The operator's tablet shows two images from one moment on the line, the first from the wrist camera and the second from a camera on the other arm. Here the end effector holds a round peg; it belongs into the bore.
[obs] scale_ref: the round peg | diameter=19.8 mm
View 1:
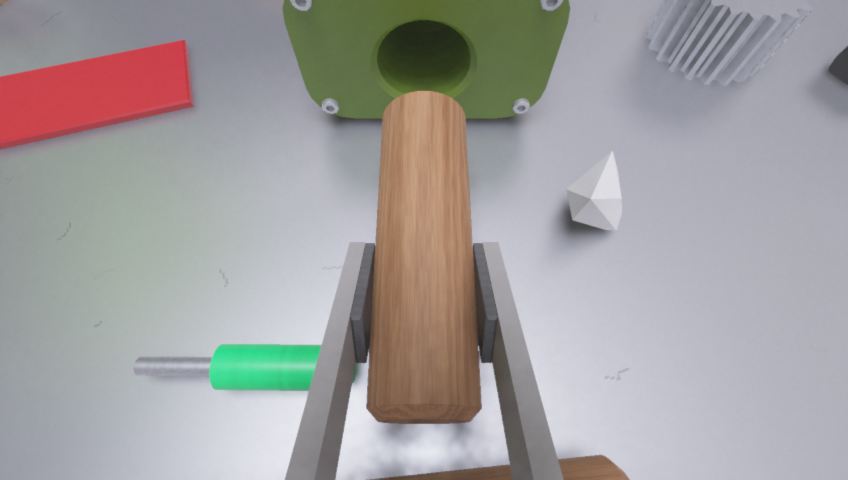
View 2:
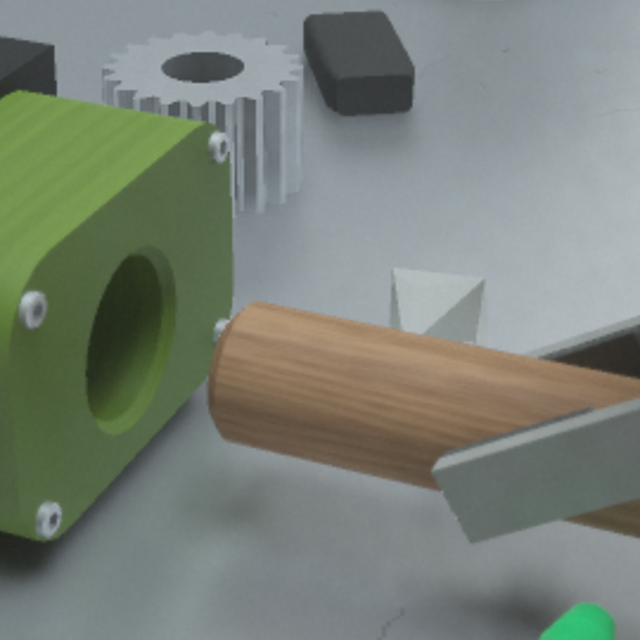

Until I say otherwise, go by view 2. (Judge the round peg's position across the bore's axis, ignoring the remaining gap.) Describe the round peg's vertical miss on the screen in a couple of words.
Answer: Too far down
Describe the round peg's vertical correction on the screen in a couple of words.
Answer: Move it up
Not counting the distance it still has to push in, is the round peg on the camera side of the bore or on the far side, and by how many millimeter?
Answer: On the far side, 0.6 mm.
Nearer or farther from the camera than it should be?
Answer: farther
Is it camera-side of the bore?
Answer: No.
